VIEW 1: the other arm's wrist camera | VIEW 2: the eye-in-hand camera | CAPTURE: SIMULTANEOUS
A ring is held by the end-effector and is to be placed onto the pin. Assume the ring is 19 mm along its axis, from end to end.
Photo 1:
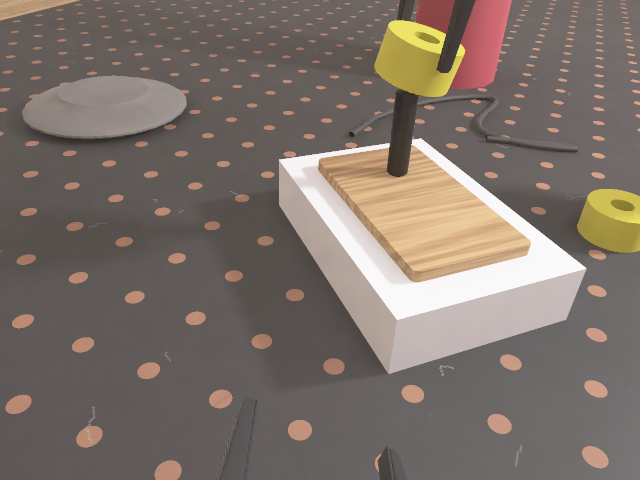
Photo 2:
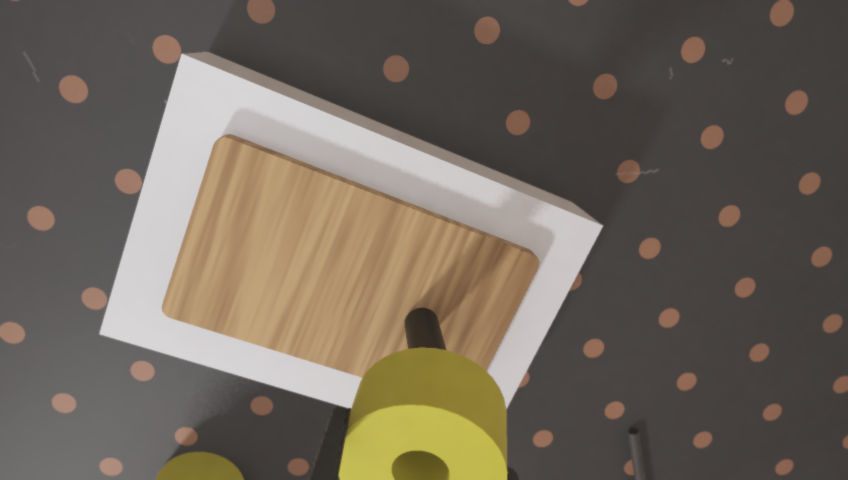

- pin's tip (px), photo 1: [407, 88]
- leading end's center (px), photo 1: [410, 78]
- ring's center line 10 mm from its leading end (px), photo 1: [419, 56]
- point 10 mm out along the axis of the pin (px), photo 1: [410, 66]
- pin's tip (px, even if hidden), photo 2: [438, 402]
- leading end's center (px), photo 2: [430, 409]
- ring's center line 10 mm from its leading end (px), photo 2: [425, 441]
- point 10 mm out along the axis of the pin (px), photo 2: [444, 428]
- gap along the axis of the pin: 6.2 mm
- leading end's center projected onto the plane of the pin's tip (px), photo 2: [427, 393]
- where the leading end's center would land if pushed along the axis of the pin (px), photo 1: [409, 91]
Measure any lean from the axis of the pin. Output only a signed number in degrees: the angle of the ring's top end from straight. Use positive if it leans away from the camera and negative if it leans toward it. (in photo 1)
-2
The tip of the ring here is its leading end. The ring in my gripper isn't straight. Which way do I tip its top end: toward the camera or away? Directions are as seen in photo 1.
Away from the camera.
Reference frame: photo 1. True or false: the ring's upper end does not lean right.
false
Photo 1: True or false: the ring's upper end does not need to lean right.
true
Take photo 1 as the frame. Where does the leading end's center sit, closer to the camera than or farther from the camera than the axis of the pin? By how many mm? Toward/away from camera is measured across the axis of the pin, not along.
3.8 mm closer
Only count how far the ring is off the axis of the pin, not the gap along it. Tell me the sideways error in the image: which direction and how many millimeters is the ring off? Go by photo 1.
Right, 0.7 mm
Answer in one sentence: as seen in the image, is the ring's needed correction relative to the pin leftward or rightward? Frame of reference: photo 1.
Its needed correction is leftward.
